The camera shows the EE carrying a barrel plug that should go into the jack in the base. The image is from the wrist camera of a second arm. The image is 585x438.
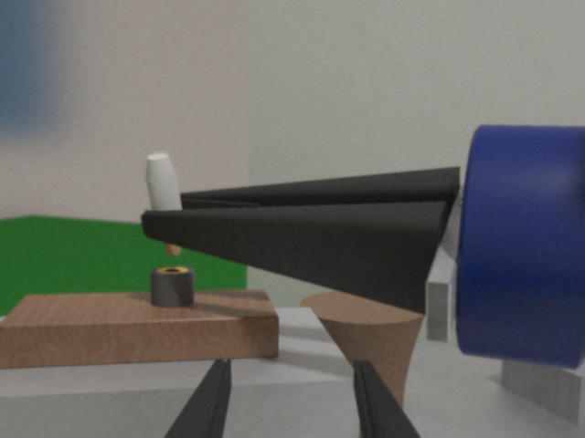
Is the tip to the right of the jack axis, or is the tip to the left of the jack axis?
right
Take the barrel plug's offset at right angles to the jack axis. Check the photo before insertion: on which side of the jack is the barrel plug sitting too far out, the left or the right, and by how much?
The right, 0.7 mm
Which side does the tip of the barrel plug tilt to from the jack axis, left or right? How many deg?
8° right
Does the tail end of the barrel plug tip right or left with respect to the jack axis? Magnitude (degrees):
8° left
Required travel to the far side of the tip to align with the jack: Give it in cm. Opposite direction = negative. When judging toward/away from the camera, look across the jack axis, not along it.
-0.23
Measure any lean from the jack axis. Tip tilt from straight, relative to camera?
15° away from the camera.
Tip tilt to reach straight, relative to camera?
15° toward the camera.
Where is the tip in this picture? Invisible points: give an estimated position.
x=174, y=253
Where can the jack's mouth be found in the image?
x=172, y=270
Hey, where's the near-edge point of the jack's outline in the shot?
x=172, y=272
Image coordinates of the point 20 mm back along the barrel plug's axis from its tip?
x=165, y=203
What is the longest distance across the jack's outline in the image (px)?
16
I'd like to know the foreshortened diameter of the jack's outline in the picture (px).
3
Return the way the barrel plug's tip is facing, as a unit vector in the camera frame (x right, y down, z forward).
[0.08, 0.92, 0.39]
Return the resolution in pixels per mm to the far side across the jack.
0.6
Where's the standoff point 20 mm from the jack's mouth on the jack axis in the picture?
x=171, y=216
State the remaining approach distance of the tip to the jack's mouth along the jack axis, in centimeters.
0.60 cm
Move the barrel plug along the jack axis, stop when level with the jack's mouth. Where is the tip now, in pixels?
x=174, y=269
